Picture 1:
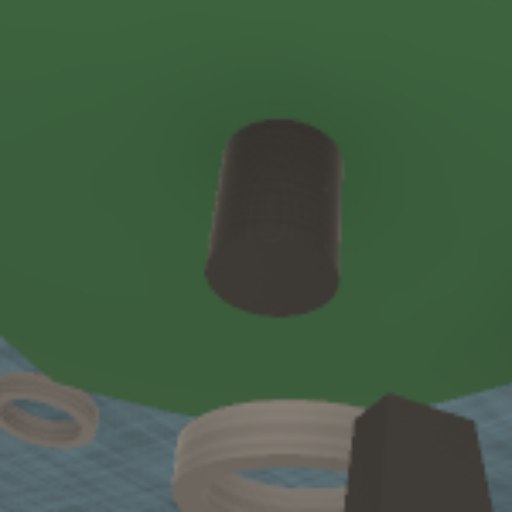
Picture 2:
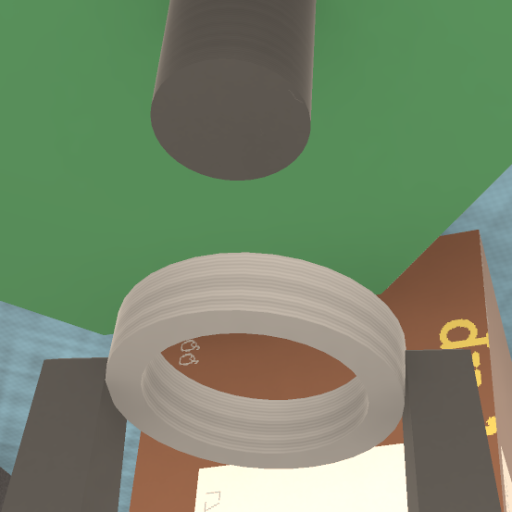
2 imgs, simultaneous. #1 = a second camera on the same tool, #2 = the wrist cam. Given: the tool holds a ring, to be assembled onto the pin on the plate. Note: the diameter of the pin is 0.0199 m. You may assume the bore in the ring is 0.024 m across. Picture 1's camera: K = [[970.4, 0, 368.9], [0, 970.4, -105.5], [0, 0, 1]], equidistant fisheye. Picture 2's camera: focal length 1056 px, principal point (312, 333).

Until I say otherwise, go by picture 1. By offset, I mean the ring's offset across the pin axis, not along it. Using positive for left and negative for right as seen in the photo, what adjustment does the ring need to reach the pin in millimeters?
+5.8 mm

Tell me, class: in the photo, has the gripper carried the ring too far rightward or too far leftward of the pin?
It has carried it too far rightward.

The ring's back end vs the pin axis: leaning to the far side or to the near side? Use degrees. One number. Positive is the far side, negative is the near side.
+3

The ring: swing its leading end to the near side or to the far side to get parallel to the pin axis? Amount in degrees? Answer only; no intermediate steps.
3° to the far side

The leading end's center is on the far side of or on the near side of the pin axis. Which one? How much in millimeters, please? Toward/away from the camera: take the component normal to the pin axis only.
3.0 mm to the near side

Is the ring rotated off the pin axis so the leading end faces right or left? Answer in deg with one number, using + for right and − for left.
0
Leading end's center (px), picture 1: (303, 454)
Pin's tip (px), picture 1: (272, 278)
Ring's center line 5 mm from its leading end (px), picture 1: (302, 489)
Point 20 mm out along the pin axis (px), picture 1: (262, 391)
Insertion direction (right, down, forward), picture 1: [0.00, -0.49, 0.87]
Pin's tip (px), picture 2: (230, 123)
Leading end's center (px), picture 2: (261, 342)
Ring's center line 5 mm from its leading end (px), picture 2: (256, 381)
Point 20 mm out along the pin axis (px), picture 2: (217, 244)
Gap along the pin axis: 30.9 mm
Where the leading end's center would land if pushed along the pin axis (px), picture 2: (275, 145)
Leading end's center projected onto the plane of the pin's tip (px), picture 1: (312, 269)

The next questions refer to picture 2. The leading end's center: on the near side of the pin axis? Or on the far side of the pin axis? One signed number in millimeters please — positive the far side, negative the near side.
+3.0

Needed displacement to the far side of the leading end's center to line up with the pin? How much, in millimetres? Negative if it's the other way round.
-3.0
